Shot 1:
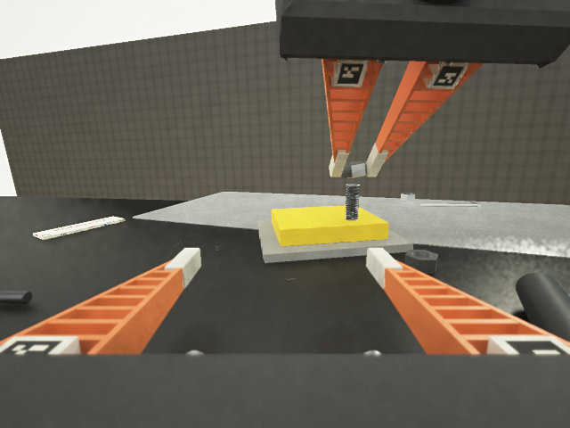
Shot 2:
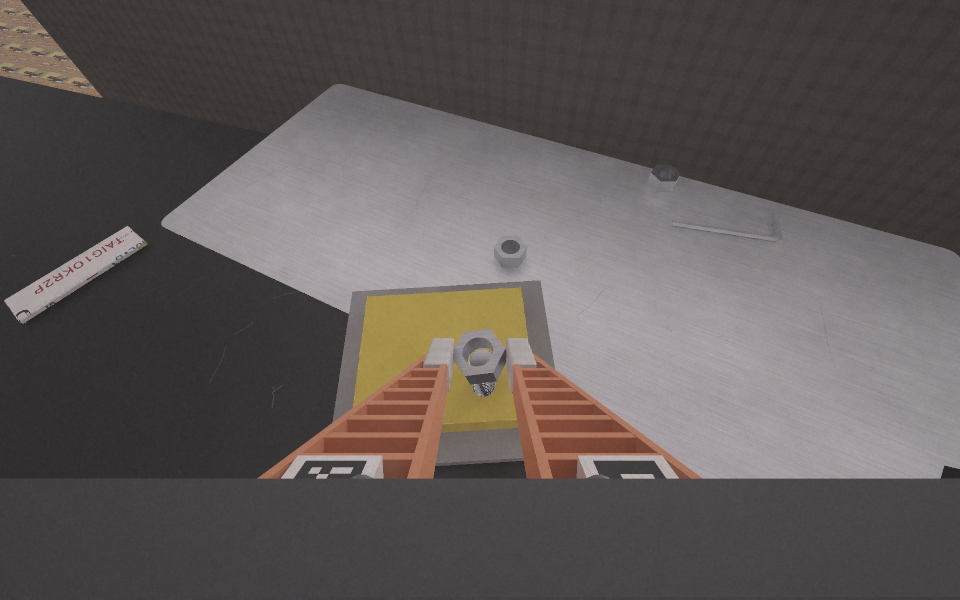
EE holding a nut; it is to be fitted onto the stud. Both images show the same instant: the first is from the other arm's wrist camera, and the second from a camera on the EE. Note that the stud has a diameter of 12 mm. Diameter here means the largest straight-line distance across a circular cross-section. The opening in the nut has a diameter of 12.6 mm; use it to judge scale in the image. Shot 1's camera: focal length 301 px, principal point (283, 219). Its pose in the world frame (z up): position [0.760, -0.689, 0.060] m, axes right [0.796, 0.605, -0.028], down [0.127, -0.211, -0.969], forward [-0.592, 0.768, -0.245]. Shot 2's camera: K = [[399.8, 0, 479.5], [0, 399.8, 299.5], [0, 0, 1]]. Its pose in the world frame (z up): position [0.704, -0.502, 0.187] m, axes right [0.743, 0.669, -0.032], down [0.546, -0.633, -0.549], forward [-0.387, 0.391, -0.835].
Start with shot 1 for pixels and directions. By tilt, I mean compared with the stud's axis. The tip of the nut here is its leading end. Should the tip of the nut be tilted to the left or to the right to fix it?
The tip should be tilted to the left.

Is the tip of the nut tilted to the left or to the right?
The tip is tilted to the right.

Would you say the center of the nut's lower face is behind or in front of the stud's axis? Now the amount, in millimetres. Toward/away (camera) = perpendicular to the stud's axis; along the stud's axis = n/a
In front, 4 mm
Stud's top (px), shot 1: (352, 184)
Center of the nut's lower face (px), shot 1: (354, 175)
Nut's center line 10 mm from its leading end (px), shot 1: (353, 163)
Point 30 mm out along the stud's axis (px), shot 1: (353, 148)
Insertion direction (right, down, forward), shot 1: [0.03, 0.97, 0.24]
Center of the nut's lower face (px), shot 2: (482, 361)
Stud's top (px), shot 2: (481, 360)
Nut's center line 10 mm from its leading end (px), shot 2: (477, 351)
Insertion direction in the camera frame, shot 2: [0.03, 0.55, 0.84]
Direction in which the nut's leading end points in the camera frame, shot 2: [0.18, 0.51, 0.84]
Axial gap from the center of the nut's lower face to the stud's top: 8 mm
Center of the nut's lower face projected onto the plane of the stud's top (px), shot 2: (482, 369)
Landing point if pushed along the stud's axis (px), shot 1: (354, 184)
